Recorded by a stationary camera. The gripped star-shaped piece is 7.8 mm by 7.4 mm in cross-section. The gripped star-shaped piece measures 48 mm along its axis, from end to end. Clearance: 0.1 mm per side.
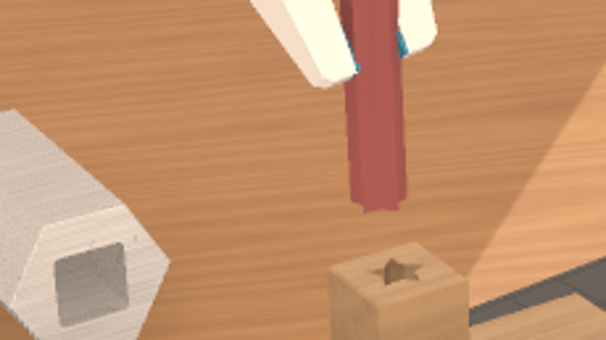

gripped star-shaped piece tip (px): [379, 203]
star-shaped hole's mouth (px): [397, 271]
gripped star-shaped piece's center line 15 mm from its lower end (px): [374, 99]
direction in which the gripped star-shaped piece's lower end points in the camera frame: [0.05, 0.93, 0.36]
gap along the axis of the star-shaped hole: 12 mm
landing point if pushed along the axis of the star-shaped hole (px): [382, 281]
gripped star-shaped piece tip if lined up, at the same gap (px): [394, 193]
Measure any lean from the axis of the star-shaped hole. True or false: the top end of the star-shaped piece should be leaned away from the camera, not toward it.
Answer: False
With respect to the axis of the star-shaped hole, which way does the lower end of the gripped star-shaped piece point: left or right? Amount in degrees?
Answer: 1° right
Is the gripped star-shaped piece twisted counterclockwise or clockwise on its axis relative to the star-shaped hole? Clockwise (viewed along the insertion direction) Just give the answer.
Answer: clockwise
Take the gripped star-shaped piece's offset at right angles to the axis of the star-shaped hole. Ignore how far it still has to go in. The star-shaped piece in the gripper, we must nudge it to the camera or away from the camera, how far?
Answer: Away from the camera, 3 mm.
